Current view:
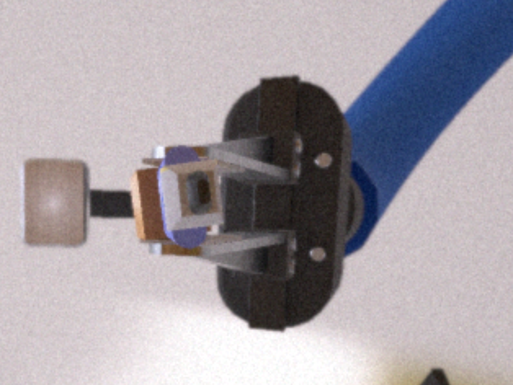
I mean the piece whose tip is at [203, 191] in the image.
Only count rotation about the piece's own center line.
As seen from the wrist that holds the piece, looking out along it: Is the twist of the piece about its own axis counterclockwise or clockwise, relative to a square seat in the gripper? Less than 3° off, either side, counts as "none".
Clockwise
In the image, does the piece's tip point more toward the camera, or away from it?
Toward
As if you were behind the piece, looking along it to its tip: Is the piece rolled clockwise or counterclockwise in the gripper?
Clockwise
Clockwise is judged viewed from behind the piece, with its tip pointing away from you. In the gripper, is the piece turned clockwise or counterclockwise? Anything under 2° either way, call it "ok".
Clockwise
